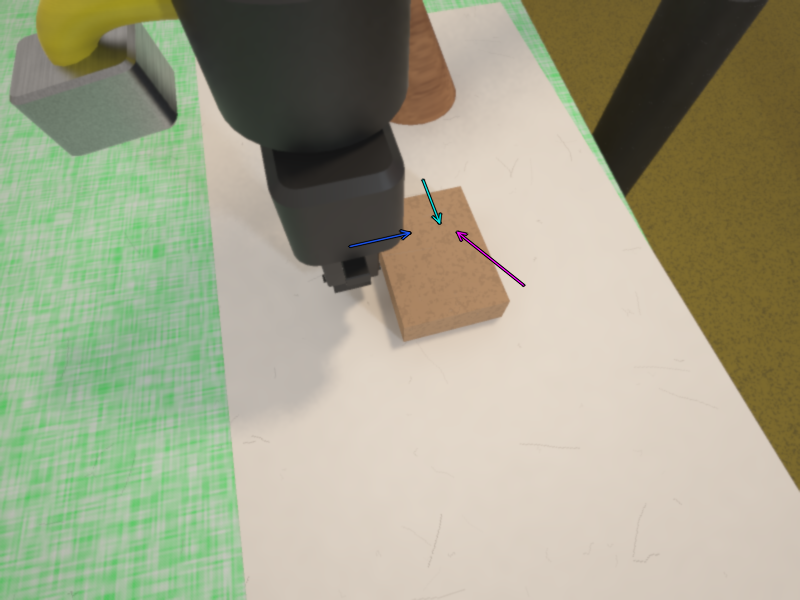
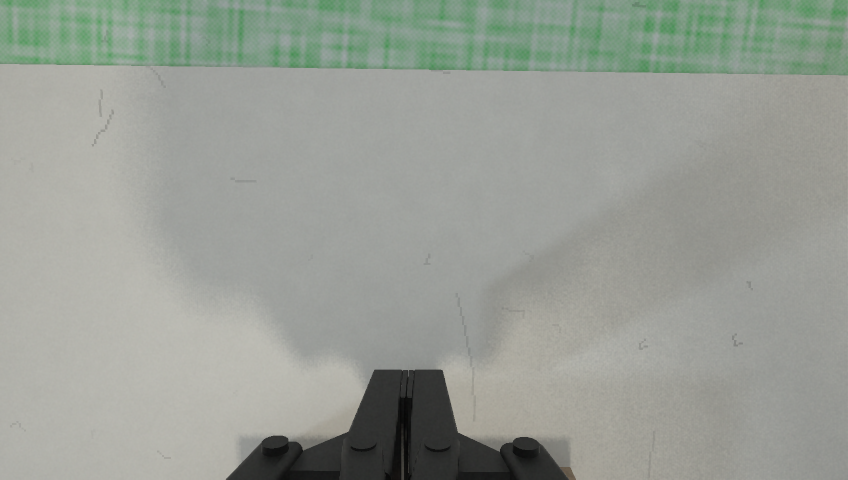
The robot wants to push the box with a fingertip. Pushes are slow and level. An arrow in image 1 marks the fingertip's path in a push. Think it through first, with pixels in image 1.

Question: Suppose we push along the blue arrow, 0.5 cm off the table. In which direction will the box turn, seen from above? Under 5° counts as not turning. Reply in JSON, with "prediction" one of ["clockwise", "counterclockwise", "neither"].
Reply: Center of mass: [433, 260]
Path: [349, 246] to [409, 233]
Looking along the push, its line passes 2.9 cm left of the center of mass.
Pushing on the left turns it clockwise.
Answer: {"prediction": "clockwise"}
